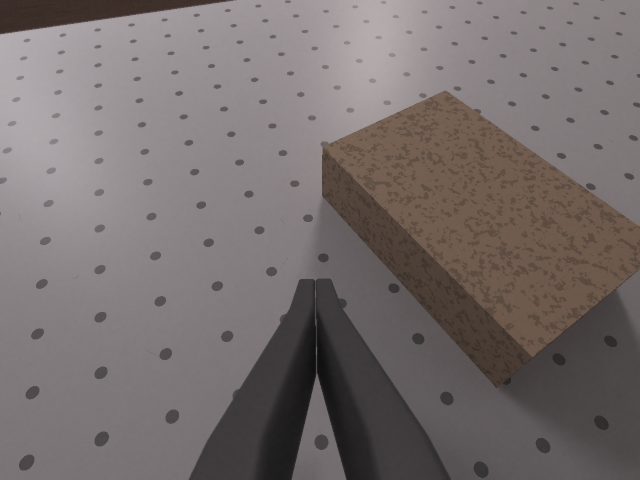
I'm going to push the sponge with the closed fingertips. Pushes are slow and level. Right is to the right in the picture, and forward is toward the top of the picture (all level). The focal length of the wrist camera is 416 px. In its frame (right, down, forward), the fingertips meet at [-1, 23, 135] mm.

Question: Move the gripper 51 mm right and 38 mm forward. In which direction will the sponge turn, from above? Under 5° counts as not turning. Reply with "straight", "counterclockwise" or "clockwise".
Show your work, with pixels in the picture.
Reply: The push goes from [315, 311] to [451, 219].
In the picture, it goes mostly right.
The center of mass is at [467, 216]. Projected to the push's height, it's at [475, 198].
The push's line passes through the center of mass.
Pushing right, through the center of mass, slides it with almost no turn.
Answer: straight

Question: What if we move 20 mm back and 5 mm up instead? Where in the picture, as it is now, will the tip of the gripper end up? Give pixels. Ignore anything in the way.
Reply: [315, 366]

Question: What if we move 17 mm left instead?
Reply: [264, 311]

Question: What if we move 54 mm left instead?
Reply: [149, 311]

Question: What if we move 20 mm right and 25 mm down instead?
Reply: [370, 341]
